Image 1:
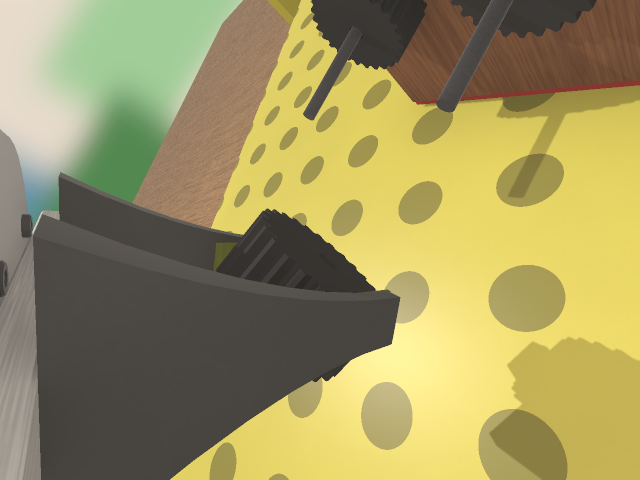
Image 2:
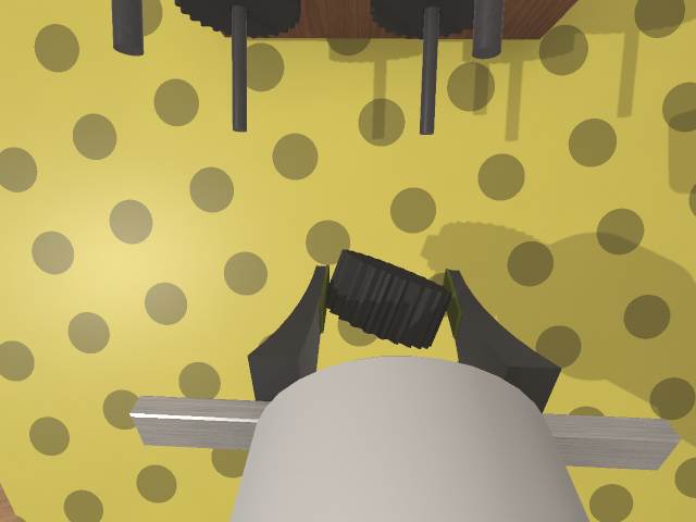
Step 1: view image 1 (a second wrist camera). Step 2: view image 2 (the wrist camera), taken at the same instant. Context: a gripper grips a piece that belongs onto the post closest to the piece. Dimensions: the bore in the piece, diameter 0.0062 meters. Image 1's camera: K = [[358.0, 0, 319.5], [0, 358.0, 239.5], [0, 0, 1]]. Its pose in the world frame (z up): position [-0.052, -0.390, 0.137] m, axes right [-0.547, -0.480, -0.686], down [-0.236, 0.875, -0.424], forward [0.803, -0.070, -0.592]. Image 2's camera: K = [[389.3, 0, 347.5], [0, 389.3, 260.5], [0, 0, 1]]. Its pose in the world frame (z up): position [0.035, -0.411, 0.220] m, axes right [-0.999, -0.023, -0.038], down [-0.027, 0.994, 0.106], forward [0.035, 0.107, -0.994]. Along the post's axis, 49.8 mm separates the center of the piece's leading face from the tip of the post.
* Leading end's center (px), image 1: [327, 261]
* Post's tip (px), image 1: [445, 106]
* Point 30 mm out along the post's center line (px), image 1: [391, 206]
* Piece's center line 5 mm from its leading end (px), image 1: [316, 275]
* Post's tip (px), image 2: [426, 133]
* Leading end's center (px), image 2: [396, 270]
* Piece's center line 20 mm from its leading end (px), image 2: [377, 319]
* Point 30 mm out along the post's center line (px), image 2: [423, 217]
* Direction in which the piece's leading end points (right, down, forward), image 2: [0.36, -0.93, -0.11]
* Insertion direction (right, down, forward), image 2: [0.02, -0.99, -0.11]
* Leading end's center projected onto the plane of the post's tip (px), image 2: [402, 131]
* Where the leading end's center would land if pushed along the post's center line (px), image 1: [414, 102]
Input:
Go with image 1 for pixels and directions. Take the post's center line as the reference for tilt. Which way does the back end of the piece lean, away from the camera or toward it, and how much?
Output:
Away from the camera, 14.8 degrees.
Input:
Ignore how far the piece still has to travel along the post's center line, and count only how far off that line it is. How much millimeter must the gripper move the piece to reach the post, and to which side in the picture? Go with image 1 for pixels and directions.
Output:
7.7 mm to the right
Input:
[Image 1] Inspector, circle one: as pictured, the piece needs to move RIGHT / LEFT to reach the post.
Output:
Right
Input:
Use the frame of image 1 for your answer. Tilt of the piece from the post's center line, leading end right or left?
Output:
Right
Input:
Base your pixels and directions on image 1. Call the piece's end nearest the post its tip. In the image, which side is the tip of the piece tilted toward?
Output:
Right
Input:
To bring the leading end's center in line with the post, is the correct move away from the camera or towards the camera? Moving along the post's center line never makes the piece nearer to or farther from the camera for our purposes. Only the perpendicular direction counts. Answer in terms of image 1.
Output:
Towards
